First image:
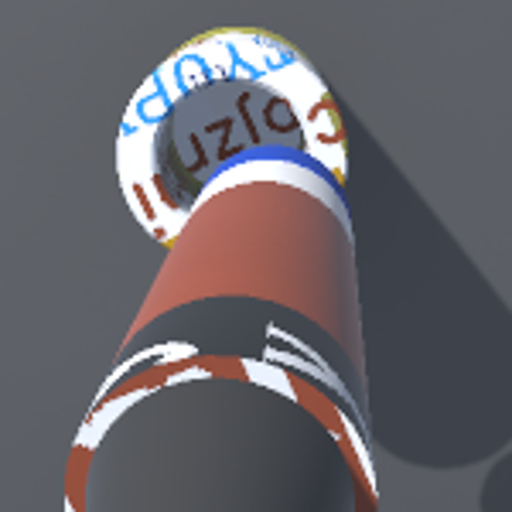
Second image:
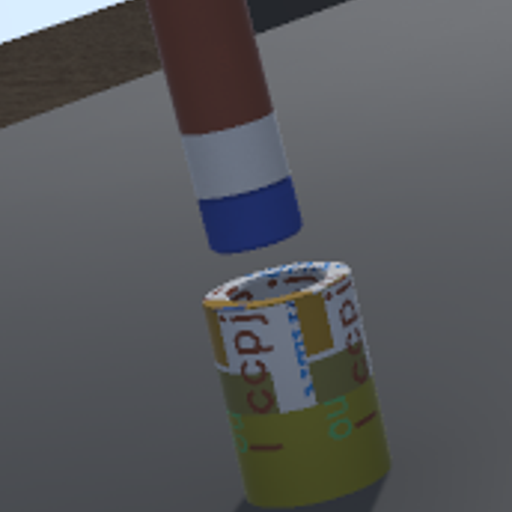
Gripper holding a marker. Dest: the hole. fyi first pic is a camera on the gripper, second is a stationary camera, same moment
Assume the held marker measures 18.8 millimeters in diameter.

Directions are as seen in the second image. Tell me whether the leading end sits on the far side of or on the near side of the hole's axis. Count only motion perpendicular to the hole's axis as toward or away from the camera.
near side

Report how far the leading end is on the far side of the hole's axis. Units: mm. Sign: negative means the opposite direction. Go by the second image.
-7.7

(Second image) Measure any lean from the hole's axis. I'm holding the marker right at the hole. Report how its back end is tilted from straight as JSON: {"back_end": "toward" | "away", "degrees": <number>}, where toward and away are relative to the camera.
{"back_end": "away", "degrees": 2}

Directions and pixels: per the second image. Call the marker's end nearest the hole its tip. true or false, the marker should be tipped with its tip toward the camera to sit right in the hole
false

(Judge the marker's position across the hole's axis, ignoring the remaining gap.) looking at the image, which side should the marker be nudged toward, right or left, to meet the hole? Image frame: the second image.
right
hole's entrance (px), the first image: (232, 157)
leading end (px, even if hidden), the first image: (273, 219)
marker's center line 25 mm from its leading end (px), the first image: (263, 271)
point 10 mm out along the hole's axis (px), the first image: (230, 170)
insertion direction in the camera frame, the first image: [-0.02, -0.40, 0.92]
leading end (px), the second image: (257, 240)
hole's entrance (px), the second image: (276, 284)
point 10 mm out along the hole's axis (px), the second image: (265, 237)
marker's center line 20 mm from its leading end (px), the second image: (233, 144)
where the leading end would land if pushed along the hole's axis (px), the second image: (270, 295)
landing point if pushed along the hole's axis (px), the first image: (272, 201)

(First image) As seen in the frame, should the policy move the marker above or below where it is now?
Above

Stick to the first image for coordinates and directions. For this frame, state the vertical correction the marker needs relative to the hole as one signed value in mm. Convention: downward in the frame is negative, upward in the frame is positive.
+6.0 mm
